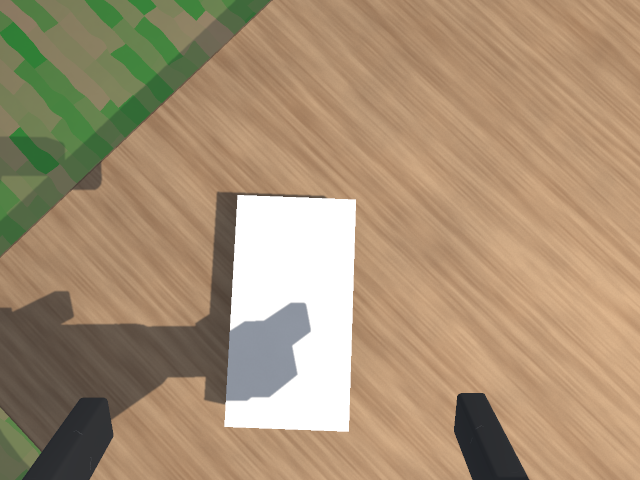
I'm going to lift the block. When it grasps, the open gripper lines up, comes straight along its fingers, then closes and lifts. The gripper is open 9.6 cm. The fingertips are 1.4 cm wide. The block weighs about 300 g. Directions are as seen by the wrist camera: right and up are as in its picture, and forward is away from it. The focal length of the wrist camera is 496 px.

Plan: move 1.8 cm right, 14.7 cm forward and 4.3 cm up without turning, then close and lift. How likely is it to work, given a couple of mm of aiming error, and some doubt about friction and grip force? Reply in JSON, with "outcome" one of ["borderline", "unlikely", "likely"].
{"outcome": "unlikely"}

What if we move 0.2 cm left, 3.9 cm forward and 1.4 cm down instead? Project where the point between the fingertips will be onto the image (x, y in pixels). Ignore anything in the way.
[285, 415]

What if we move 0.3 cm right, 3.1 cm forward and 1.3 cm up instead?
[299, 343]

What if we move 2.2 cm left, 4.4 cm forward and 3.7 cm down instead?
[233, 472]

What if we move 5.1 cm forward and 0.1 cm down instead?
[293, 370]

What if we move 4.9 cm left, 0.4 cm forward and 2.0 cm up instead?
[115, 339]

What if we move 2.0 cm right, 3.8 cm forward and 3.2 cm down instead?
[348, 464]

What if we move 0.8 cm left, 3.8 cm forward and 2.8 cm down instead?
[268, 453]
